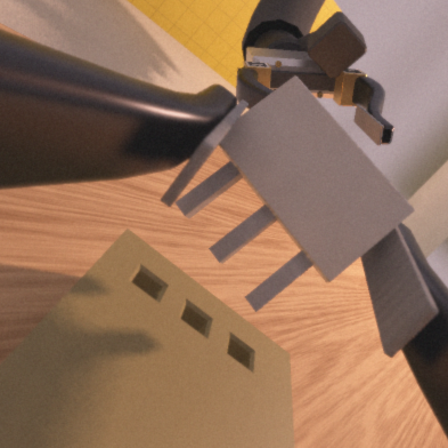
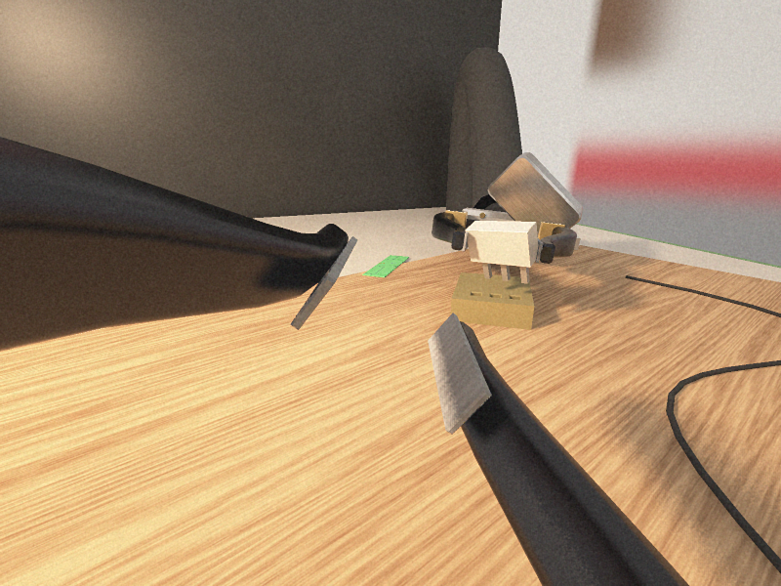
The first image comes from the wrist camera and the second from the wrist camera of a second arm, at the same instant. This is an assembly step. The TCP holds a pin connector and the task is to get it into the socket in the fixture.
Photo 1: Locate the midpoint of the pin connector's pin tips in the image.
(215, 256)
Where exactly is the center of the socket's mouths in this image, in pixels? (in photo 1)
(196, 318)
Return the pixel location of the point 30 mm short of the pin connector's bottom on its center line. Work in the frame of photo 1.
(329, 166)
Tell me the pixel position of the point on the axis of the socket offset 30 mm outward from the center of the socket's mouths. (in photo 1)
(296, 213)
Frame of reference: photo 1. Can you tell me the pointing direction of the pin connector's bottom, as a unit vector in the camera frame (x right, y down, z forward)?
[-0.78, 0.61, -0.15]
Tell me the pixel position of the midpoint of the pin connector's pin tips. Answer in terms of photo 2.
(506, 279)
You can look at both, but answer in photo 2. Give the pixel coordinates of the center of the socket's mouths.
(495, 295)
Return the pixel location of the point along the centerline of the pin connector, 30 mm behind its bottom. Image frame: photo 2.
(500, 235)
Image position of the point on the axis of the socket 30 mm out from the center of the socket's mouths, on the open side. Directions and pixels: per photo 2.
(500, 249)
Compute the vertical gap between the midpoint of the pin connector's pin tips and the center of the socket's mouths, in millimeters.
12 mm
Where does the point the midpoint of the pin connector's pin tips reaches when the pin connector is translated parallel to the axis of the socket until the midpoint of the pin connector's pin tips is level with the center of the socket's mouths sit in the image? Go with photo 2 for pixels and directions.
(504, 297)
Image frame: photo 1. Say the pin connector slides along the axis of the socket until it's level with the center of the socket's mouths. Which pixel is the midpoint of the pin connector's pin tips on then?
(177, 296)
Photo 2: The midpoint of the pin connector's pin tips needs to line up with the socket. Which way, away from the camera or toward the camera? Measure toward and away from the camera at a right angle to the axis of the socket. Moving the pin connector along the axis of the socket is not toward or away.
away
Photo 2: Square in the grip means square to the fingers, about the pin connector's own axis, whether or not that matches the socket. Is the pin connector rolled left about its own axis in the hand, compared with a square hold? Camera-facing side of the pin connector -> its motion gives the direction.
yes
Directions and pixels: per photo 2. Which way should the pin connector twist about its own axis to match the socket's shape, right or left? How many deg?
right, 24°
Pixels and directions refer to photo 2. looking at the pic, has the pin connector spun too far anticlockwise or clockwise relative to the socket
clockwise
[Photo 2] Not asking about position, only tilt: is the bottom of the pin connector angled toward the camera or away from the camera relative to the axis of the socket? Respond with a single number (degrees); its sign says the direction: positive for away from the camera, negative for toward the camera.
14
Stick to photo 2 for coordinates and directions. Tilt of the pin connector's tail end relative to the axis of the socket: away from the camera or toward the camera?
toward
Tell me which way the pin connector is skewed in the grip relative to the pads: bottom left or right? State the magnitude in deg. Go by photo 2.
right, 16°
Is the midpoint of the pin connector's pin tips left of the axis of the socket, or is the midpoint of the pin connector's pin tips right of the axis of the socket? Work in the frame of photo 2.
right
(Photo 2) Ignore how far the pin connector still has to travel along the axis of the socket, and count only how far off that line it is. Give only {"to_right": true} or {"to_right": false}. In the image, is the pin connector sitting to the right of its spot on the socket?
{"to_right": true}
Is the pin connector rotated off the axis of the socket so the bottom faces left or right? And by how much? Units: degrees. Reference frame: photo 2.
right, 11°
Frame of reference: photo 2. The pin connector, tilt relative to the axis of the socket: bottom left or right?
right
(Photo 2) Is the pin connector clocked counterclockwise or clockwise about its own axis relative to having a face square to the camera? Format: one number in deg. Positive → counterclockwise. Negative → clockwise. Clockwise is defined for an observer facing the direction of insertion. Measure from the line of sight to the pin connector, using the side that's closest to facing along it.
-28
